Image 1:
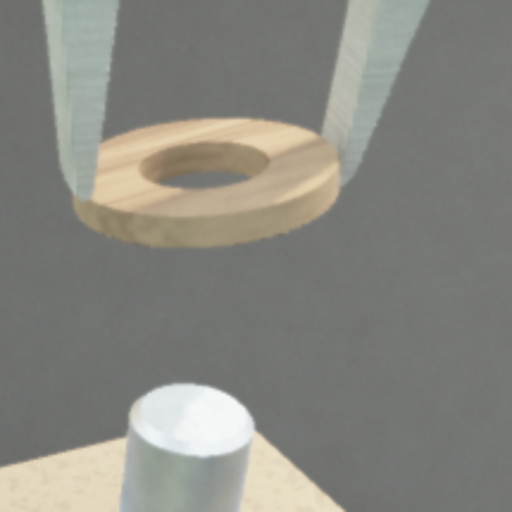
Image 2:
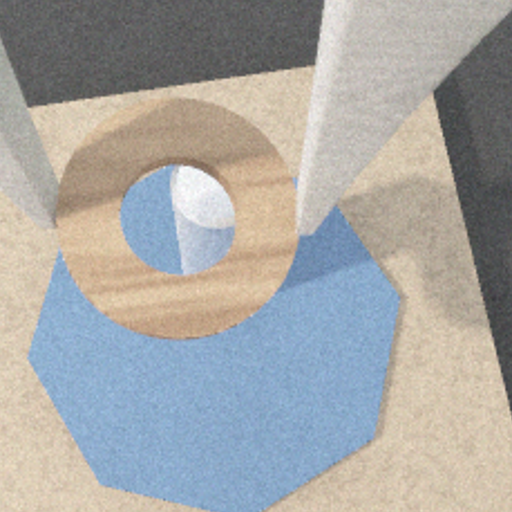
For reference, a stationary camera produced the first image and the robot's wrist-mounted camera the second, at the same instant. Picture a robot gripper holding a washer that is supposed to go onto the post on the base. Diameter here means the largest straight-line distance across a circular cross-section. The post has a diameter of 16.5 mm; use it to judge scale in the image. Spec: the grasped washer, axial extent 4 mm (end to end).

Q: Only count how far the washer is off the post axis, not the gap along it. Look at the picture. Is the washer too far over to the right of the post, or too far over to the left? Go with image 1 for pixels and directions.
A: left

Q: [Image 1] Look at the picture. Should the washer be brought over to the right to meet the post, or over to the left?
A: right

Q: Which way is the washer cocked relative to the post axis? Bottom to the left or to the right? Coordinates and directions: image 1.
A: right

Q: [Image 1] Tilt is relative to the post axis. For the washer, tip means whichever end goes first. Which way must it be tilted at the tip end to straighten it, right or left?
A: left

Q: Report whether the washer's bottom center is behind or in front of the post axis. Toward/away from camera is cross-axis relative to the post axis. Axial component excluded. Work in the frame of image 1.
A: behind

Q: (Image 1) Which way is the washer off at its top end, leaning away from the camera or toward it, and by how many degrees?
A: Away from the camera, 3°

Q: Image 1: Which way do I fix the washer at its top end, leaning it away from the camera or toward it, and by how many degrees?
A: Toward the camera, 3°
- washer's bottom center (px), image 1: (205, 195)
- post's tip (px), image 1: (193, 412)
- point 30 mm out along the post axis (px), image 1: (223, 201)
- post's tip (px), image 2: (217, 181)
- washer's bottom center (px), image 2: (177, 222)
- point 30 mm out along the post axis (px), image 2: (215, 100)
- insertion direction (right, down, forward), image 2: [-0.01, 0.26, 0.97]
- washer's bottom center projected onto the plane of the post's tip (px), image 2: (184, 268)
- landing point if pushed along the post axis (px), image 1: (184, 347)

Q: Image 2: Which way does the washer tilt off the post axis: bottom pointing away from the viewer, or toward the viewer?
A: away
